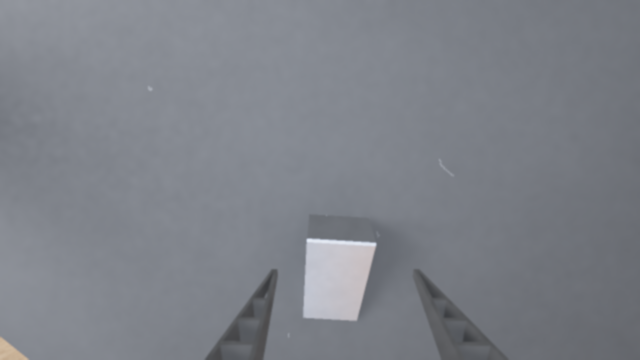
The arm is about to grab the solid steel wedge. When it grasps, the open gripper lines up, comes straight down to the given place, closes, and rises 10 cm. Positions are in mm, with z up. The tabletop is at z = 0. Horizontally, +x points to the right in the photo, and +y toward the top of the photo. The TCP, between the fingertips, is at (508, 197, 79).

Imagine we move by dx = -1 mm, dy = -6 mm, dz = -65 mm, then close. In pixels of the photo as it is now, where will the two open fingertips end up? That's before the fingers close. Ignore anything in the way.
(288, 221) and (385, 221)

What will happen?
It slips out as the fingers close.
